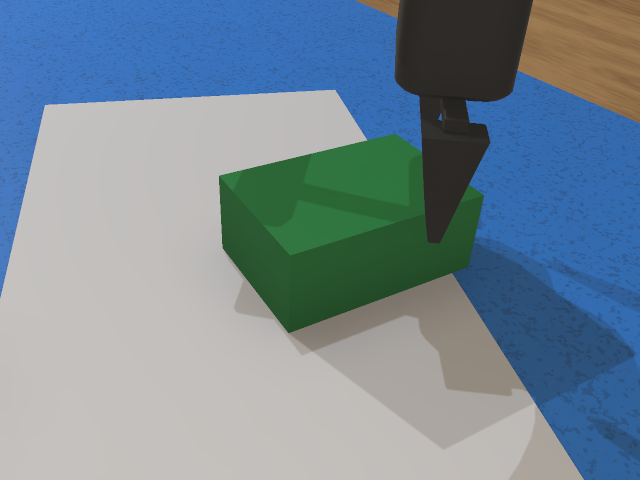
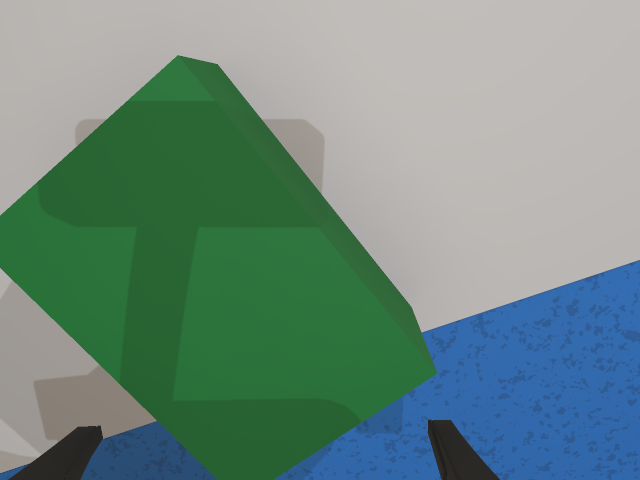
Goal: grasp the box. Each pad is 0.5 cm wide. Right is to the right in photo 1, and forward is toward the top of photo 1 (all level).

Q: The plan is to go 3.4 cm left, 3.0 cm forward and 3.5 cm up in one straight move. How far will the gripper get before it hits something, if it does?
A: All the way
